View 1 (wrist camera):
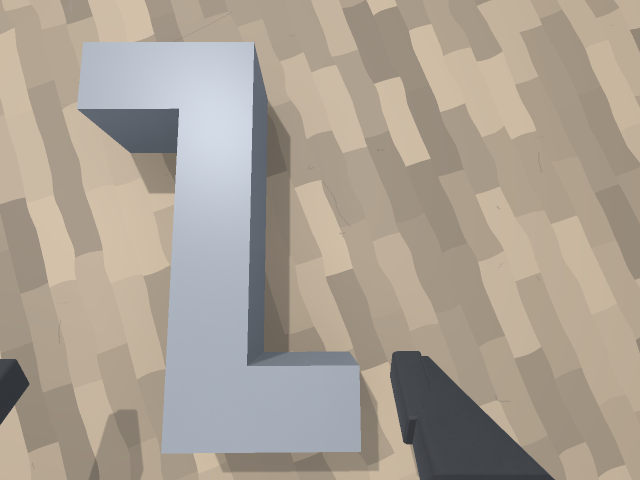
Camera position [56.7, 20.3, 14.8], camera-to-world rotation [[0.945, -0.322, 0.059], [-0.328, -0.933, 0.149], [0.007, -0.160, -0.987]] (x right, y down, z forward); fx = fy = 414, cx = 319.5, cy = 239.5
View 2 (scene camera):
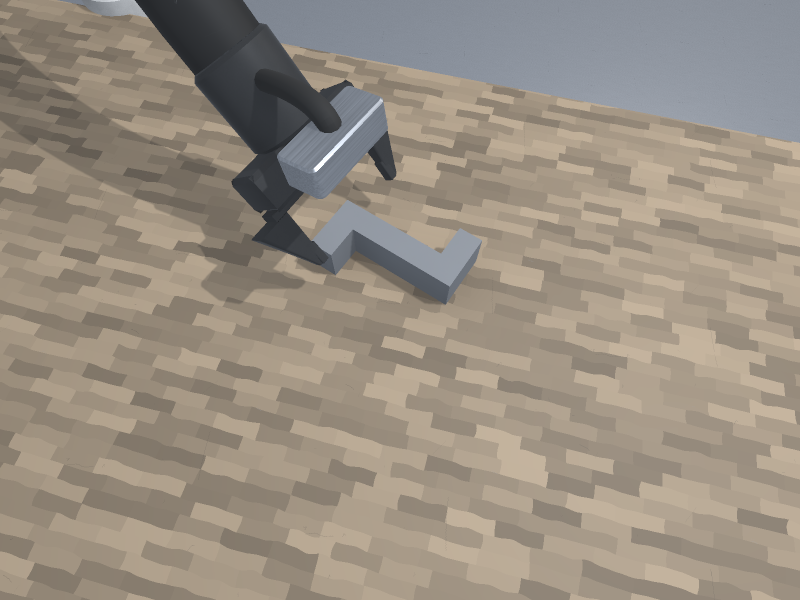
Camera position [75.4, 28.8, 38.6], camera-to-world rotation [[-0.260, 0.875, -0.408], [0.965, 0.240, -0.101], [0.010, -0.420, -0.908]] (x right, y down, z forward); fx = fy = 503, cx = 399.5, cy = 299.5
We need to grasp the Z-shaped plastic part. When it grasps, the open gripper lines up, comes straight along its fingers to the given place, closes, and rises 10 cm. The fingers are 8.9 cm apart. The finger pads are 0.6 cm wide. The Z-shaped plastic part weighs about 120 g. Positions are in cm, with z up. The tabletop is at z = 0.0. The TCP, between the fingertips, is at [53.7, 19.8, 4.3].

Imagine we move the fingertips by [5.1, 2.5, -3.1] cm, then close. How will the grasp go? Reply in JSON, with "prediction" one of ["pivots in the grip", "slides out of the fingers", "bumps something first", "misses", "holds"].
{"prediction": "bumps something first"}
